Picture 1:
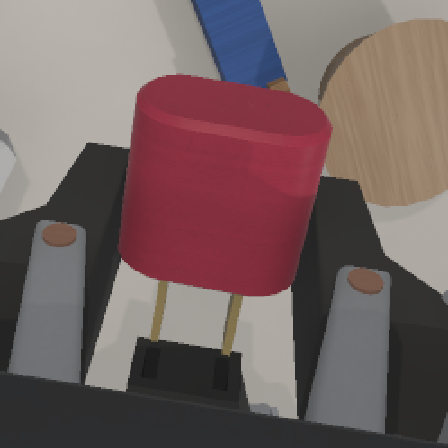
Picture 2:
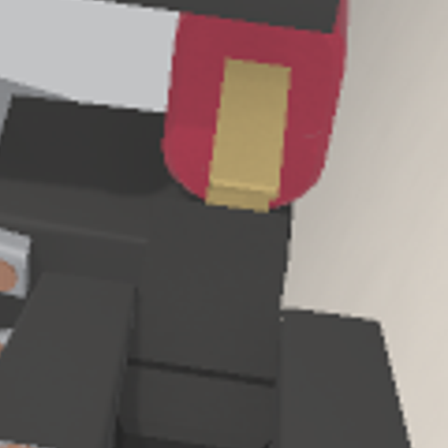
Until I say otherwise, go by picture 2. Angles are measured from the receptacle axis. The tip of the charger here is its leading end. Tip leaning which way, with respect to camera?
Away from the camera.
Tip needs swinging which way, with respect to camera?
Toward the camera.
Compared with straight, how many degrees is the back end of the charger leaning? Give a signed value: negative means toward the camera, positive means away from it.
-2°
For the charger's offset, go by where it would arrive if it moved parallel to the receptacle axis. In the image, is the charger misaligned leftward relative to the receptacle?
No
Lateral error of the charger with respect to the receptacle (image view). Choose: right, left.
Right
